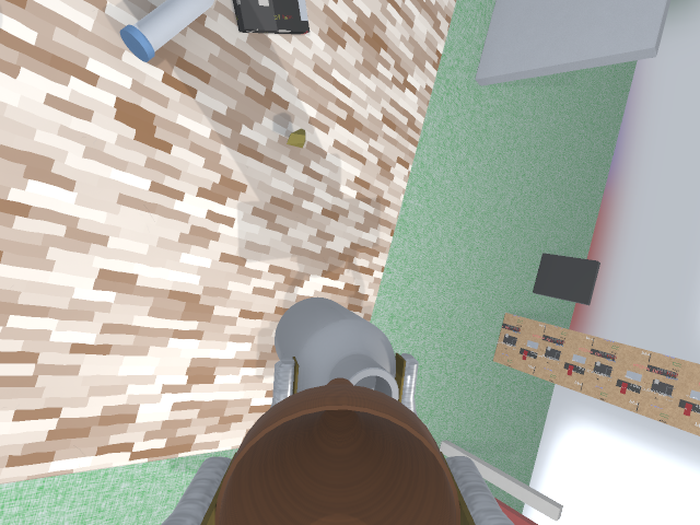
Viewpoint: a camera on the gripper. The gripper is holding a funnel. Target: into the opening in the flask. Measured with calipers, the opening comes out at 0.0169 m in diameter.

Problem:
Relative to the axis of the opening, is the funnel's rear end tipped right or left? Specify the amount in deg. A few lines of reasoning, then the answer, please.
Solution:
Tip at [339, 393]
50 mm back along its center line: [338, 488]
If it were straight, that would be at [405, 481]
The difference has a component of 64.3 px left
At about 4.41 px/mm, that's 64.3 / 4.41 = 14.6 mm
Its rear end leans asin(14.6 / 50) = 17° that way, so its tip points right
Answer: 17 degrees left
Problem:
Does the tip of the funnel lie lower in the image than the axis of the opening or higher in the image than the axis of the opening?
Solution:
higher
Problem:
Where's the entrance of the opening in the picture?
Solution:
[370, 398]
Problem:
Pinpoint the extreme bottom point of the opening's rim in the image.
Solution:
[370, 421]
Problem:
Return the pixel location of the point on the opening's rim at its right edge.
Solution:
[392, 395]
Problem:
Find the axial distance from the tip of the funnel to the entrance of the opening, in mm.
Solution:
3.6
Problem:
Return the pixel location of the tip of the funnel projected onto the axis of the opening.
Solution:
[374, 402]
